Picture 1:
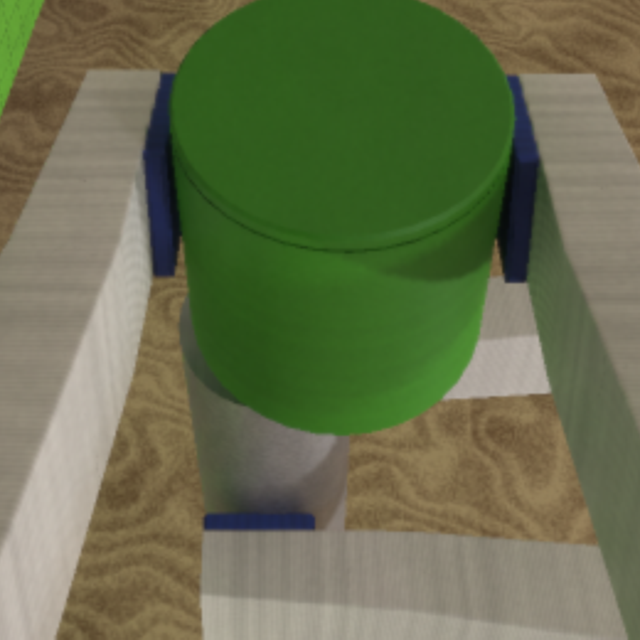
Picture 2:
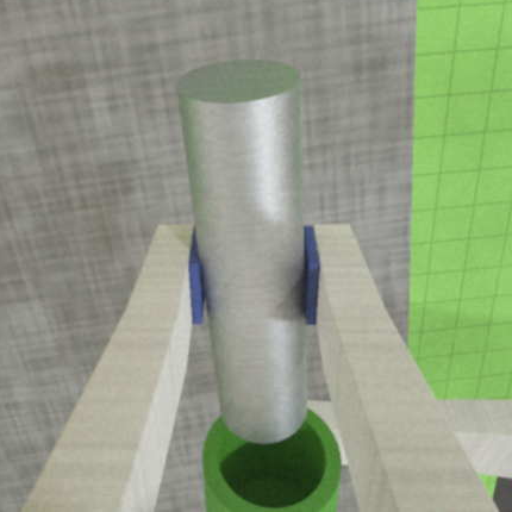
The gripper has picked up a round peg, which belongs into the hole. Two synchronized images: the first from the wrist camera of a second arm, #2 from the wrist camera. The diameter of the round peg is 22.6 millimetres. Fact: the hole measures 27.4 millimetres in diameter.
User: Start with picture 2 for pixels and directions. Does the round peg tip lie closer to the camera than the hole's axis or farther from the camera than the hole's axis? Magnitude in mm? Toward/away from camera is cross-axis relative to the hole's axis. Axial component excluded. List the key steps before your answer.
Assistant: Picture 2: tip at (263, 404), hole at (271, 454)
Picture 1: tip at (267, 322), hole at (335, 296)
Let g be the gap along the axis, d the offset away from picture 2's camera, and s the offset to the right in picture 2
s ≈ -2.3 mm
In picture 2 it looks 11.6 mm out along the axis: 0.56 g + 0.83 d + 0.01 s = 11.6
In picture 1 it looks -8.5 mm across the axis (right is positive): -0.99 d + 0.12 s = -8.5
Solving: g = 8.4 mm, d = 8.3 mm
Answer: Farther, 8.3 mm

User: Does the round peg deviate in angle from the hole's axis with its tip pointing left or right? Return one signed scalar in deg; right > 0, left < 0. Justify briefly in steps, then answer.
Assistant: Tip at (263, 404)
50 mm back along its center line: (251, 249)
If it were straight, that would be at (265, 249)
The difference has a component of 14.3 px left
At about 4.64 px/mm, that's 14.3 / 4.64 = 3.1 mm
Its tail end leans asin(3.1 / 50) = 4° that way, so its tip points right
Answer: 4

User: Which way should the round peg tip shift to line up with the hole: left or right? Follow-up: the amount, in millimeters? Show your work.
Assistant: Tip at (263, 404), hole at (271, 454)
Gap along the axis ≈ 8.3 mm
Pushed straight in, it lands at (263, 425)
Its miss has a component of 8.7 px left
Scale that way ≈ 3.86 px/mm
Offset = 8.7 / 3.86 = 2.3 mm
Answer: Right, 2.3 mm
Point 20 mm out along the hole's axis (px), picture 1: (332, 383)
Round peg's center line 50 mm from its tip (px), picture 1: (274, 484)
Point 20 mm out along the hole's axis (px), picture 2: (272, 401)
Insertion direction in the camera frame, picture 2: [0.02, 0.87, 0.50]
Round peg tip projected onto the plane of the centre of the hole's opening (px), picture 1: (265, 284)
